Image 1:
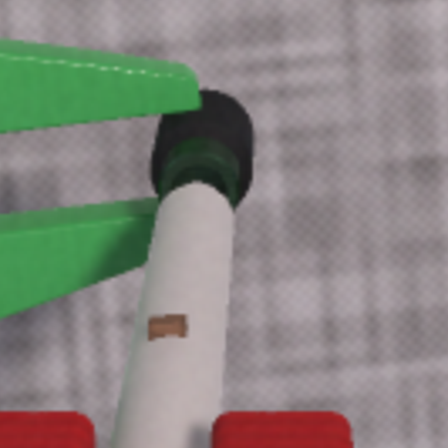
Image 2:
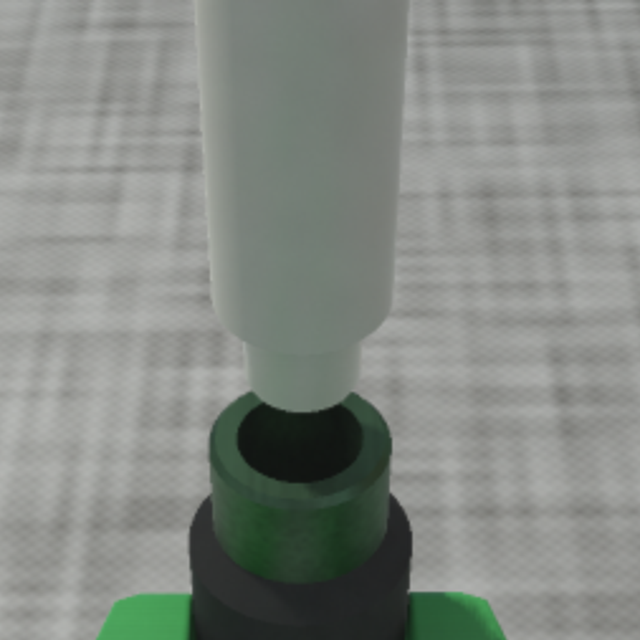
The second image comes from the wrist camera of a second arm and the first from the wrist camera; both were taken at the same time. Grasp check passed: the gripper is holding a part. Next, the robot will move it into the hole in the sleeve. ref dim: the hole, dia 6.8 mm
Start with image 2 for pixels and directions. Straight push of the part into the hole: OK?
Yes. It's lined up and straight, so push it straight in.
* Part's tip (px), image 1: (197, 205)
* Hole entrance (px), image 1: (198, 191)
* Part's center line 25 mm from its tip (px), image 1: (185, 290)
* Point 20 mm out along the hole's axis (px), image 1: (191, 254)
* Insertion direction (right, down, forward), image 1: [0.00, -0.19, 0.98]
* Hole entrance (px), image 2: (300, 437)
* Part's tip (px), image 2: (302, 373)
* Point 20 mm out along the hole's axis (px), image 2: (298, 98)
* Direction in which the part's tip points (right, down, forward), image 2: [0.02, 0.58, 0.81]
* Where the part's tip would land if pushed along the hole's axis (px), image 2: (302, 437)
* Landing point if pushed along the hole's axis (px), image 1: (199, 193)
